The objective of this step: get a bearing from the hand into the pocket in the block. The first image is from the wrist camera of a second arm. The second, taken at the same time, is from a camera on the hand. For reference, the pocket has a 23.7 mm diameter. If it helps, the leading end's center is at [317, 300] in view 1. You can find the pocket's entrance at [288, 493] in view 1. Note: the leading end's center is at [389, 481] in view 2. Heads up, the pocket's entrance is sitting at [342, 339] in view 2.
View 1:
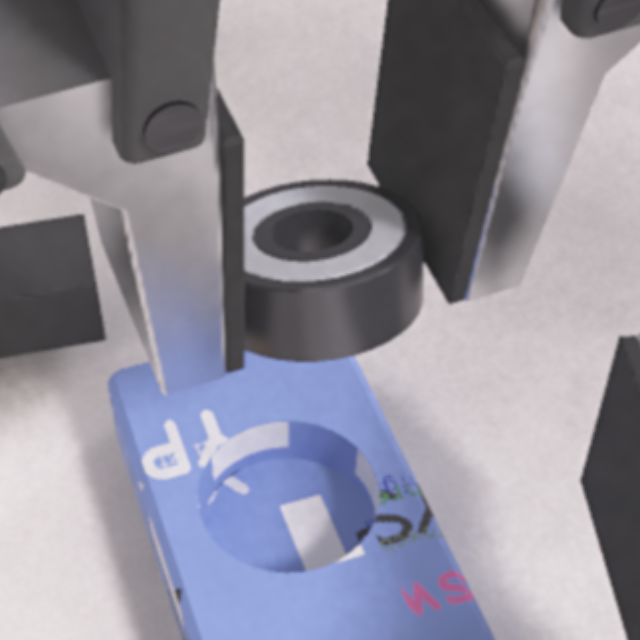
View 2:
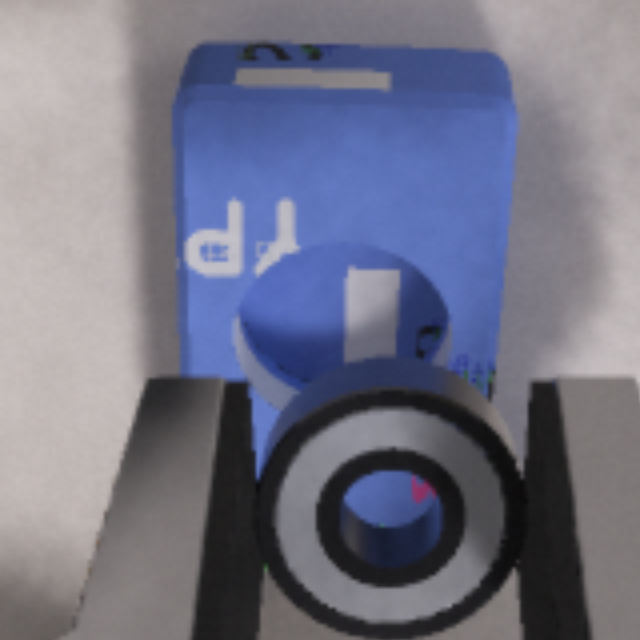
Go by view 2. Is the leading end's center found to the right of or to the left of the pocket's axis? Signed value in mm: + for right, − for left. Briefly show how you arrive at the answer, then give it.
Leading end at [389, 481], pocket at [342, 339]
Gap along the axis ≈ 31.0 mm
Pushed straight in, it lands at [388, 307]
Its miss has a component of 44.9 px right
Scale that way ≈ 9.31 px/mm
Offset = 44.9 / 9.31 = 4.8 mm
Final answer: 4.8
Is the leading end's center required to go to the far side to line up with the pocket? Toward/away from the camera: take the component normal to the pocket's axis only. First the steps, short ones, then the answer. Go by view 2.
View 2: leading end at [389, 481], pocket at [342, 339]
View 1: leading end at [317, 300], pocket at [288, 493]
Let g be the gap along the axis, d the offset away from view 2's camera, and s the offset to the right in view 2
s ≈ 4.8 mm
In view 2 it looks 12.6 mm out along the axis: 0.52 g + 0.85 d - 0.02 s = 12.6
In view 1 it looks 21.6 mm out along the axis: 0.55 g - 0.78 d + 0.3 s = 21.6
Solving: g = 31.0 mm, d = -4.0 mm
Final answer: Yes
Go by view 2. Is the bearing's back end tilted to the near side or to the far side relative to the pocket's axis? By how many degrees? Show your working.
If it were straight, the bearing would be seen about 37° from end-on
It's seen about 21° from end-on
Its back end leans 37 - 21 = 16° to the near side, so its leading end points to the far side
Final answer: 16 degrees to the near side
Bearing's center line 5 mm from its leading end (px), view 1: [314, 261]
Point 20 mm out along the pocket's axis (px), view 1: [288, 399]
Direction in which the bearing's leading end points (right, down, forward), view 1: [0.12, 0.76, 0.64]
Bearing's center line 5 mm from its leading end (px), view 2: [390, 502]
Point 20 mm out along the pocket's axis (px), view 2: [338, 446]
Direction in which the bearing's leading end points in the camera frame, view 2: [0.01, -0.39, 0.92]
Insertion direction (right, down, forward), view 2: [0.01, -0.62, 0.78]
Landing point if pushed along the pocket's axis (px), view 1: [311, 459]
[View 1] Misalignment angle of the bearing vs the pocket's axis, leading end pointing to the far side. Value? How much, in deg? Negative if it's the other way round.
-14
